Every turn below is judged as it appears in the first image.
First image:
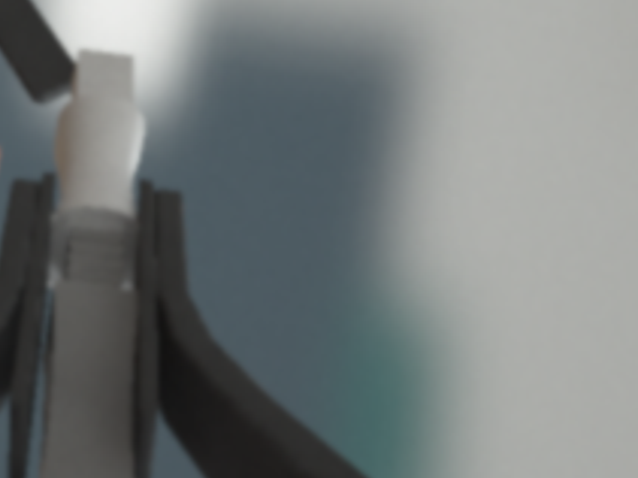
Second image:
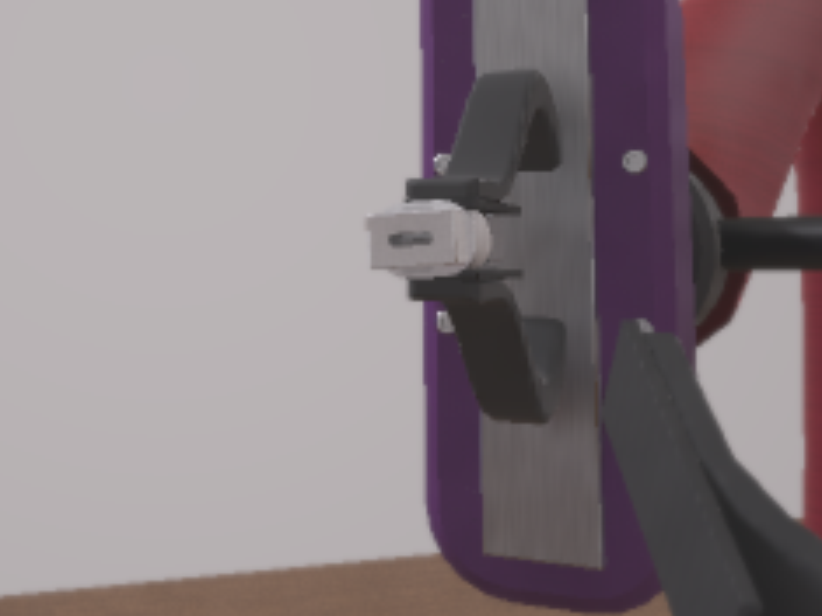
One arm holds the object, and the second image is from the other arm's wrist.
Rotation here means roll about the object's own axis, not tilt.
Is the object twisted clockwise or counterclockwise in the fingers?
clockwise
